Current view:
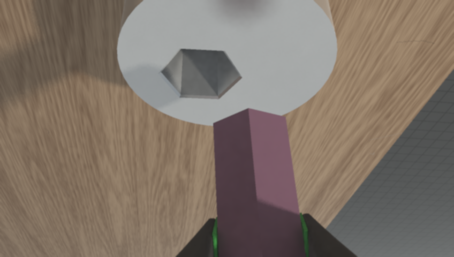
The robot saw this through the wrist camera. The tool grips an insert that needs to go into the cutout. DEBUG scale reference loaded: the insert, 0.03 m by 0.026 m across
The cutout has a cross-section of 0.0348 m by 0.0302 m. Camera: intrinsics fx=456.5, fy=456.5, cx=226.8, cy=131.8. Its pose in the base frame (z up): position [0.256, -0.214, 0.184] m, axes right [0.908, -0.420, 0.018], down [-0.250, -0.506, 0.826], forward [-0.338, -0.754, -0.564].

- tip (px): (250, 131)
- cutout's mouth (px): (200, 75)
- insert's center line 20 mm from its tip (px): (254, 179)
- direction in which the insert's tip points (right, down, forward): [-0.05, -0.85, 0.53]
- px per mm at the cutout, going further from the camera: 1.5
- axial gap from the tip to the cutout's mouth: 38.6 mm
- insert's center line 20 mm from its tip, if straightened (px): (252, 178)
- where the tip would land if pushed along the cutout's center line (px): (245, 54)
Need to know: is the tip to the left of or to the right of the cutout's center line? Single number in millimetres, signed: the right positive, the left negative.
+19.5
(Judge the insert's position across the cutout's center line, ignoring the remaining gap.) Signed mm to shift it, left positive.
19.5 mm
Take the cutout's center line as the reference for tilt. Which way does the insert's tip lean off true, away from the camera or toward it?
Toward
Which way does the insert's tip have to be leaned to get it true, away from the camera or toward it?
Away
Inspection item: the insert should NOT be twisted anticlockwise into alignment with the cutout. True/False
False
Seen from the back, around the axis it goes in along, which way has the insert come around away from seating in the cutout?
Clockwise
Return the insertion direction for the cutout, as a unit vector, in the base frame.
[0.00, 0.00, -1.00]
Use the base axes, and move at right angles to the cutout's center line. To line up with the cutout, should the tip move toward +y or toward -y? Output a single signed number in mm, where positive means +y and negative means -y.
-3.3
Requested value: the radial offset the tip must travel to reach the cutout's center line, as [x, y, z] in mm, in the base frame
[-23.0, -3.3, 0.0]
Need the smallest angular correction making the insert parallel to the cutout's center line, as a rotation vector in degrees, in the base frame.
[-3, -1, 0]
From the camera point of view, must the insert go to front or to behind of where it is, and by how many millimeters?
To behind, 12.6 mm
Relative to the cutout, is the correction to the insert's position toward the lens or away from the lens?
Away from the lens
